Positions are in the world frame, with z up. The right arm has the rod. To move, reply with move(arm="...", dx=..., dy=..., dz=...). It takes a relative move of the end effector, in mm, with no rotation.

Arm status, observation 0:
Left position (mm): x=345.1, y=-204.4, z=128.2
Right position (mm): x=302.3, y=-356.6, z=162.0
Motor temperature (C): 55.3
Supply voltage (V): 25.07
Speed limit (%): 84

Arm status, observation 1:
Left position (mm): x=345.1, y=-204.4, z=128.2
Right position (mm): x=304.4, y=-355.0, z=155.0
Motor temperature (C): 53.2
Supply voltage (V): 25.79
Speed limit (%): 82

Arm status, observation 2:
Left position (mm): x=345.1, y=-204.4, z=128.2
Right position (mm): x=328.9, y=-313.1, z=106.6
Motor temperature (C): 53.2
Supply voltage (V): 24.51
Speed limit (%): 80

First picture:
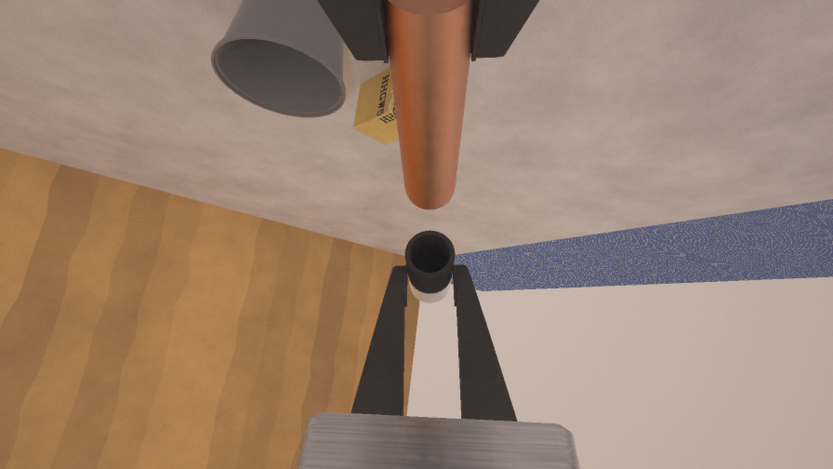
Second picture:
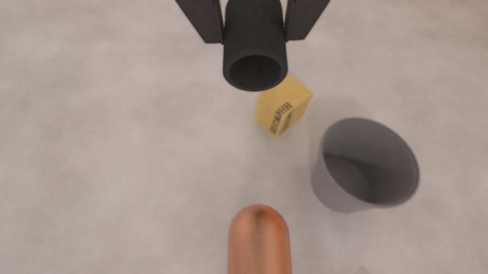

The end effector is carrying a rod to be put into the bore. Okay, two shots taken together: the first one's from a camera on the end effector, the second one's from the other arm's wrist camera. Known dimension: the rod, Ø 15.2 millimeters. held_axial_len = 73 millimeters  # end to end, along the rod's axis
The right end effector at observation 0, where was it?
x=302.3, y=-356.6, z=162.0
